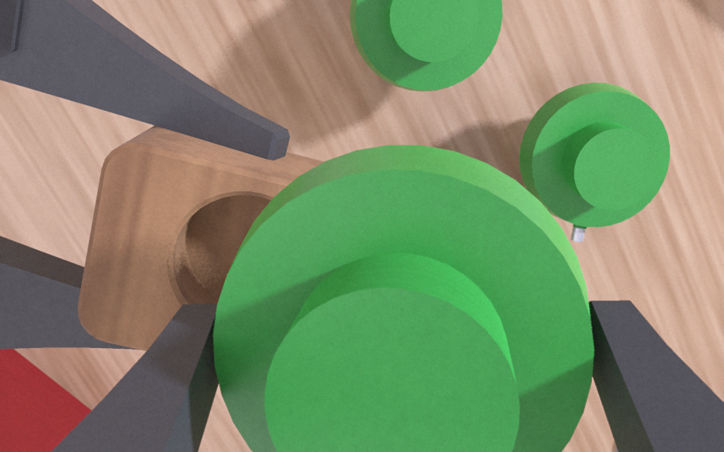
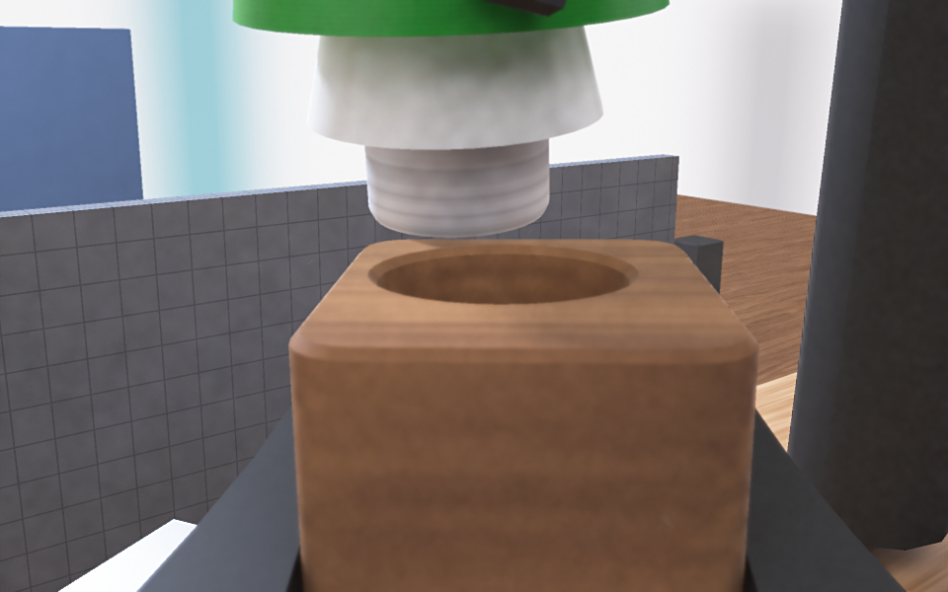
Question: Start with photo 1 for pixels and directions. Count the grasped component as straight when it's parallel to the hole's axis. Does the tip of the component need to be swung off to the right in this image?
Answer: No.
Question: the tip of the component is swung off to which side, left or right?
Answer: right
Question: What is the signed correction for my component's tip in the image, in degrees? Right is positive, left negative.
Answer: -8.4°
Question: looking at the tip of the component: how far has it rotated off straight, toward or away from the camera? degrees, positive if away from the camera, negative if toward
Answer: +2.8°
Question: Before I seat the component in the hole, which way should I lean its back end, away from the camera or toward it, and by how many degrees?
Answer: Away from the camera, by 2.8 degrees.
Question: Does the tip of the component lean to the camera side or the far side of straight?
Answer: It leans to the far side, by 2.8°.
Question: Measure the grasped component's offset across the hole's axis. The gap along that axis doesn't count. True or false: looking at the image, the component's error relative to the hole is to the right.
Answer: True
